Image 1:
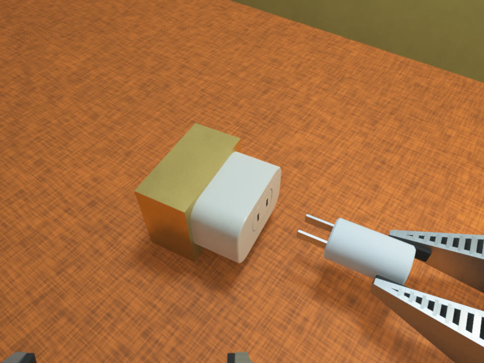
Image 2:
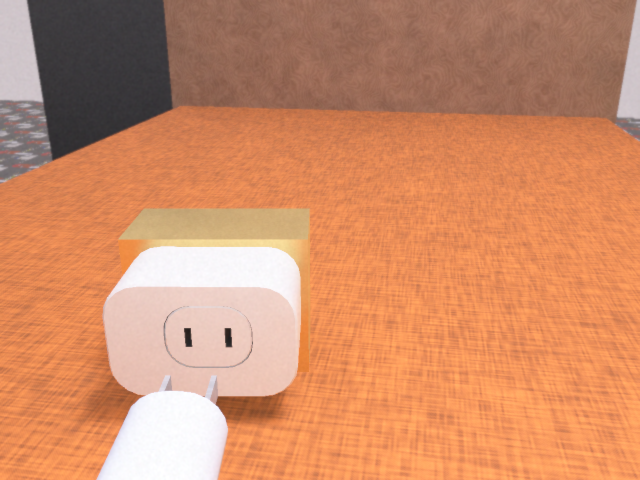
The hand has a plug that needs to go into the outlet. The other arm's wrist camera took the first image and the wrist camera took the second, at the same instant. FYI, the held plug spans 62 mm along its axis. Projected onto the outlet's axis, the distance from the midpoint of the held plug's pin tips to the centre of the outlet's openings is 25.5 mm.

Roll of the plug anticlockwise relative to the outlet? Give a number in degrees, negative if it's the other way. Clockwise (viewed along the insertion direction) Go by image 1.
0
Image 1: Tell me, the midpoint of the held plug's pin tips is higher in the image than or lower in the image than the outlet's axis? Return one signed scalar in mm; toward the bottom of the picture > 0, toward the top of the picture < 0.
0.1
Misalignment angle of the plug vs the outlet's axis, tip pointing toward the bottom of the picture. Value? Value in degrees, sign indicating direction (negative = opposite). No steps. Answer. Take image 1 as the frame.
0
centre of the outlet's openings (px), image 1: (262, 209)
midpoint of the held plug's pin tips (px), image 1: (301, 225)
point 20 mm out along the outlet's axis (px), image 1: (292, 221)
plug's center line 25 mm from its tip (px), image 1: (341, 241)
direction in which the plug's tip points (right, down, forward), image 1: [-0.89, -0.34, 0.31]
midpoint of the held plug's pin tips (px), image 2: (192, 384)
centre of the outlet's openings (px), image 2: (208, 337)
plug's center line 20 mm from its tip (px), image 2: (176, 431)
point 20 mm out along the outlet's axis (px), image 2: (196, 373)
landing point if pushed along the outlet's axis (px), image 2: (207, 337)
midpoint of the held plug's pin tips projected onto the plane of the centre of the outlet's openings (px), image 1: (262, 210)
